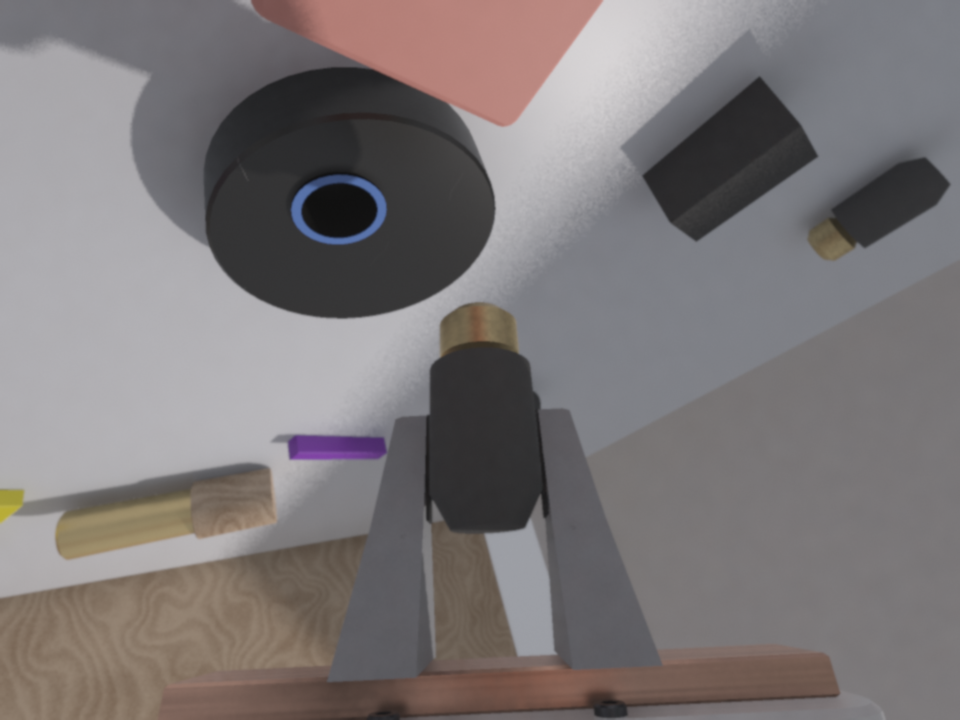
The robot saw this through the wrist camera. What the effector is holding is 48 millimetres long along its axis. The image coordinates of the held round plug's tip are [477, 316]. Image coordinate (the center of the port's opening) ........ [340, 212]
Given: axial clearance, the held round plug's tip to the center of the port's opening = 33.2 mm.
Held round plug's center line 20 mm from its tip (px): [481, 395]
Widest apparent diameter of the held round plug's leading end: 53 px
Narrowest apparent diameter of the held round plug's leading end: 27 px
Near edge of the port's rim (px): [328, 183]
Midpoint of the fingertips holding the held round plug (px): [482, 415]
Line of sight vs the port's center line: 45°
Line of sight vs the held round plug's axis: 59°
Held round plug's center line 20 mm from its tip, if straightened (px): [502, 392]
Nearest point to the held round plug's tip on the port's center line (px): [363, 325]
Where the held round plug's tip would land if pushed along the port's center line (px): [443, 213]

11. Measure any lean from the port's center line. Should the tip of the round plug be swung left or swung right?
It should be swung left.

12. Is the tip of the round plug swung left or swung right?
It's swung right.

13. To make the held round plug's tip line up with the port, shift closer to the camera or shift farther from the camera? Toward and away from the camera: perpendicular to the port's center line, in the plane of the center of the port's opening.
Closer

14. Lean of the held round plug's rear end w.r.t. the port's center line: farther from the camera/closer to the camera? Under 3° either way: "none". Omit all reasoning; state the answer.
none
